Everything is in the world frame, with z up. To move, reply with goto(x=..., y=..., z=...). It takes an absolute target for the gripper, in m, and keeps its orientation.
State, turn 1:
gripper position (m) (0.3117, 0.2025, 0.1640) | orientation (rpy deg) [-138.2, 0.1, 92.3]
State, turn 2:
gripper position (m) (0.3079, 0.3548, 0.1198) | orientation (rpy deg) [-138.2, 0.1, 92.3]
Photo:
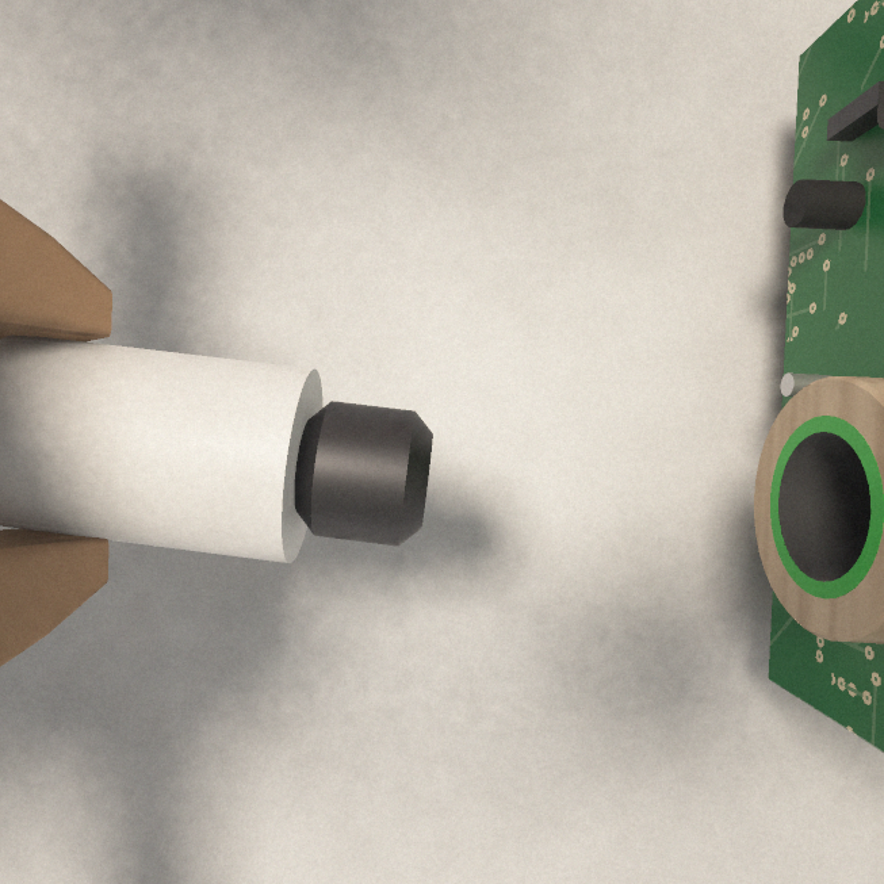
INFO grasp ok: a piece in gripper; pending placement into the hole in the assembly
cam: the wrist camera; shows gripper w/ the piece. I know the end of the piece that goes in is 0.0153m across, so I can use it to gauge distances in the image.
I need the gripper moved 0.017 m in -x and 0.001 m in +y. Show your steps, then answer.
Now at (0.3079, 0.3548, 0.1198)
Move by (-0.0170, 0.0010, 0.0000)
x: 0.3079 - 0.0170 = 0.2909
y: 0.3548 + 0.0010 = 0.3558
z: 0.1198 + 0.0000 = 0.1198
Final answer: goto(x=0.2909, y=0.3558, z=0.1198)
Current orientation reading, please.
[-138.2, 0.1, 92.3]
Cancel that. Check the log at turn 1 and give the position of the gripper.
(0.3117, 0.2025, 0.1640)
